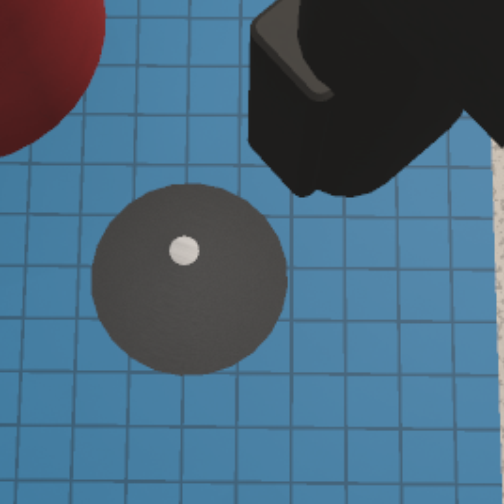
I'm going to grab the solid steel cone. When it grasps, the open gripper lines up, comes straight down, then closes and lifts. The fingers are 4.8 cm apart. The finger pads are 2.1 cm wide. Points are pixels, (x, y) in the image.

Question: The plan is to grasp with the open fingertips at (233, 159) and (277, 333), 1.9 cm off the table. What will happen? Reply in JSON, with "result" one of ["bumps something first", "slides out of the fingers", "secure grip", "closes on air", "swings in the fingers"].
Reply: {"result": "slides out of the fingers"}
